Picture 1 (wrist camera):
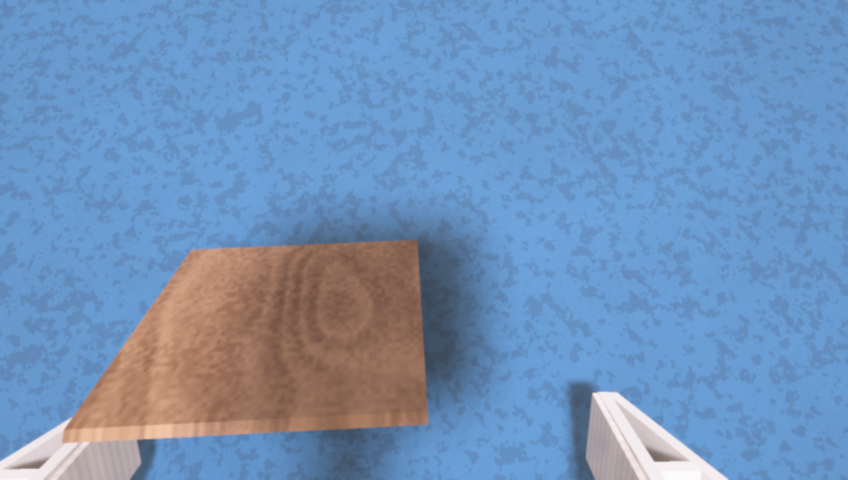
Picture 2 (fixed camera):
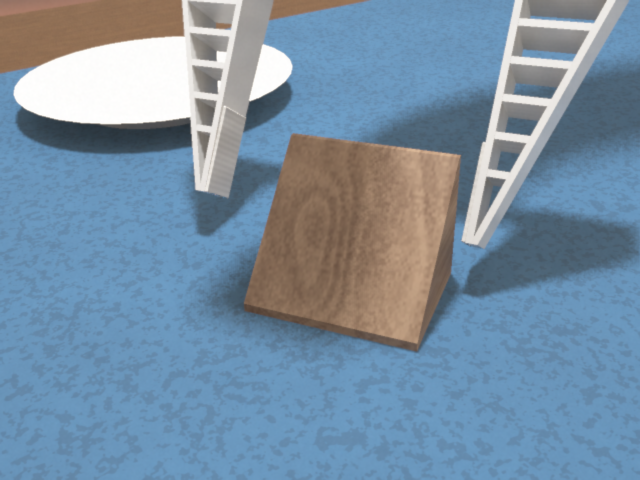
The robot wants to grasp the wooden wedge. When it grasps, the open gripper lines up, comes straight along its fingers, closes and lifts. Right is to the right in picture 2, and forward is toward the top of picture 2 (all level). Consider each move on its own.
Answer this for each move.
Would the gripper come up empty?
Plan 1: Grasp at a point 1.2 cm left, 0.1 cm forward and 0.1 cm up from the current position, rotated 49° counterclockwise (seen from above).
Yes
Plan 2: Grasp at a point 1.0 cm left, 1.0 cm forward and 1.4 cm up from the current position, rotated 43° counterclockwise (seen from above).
Yes
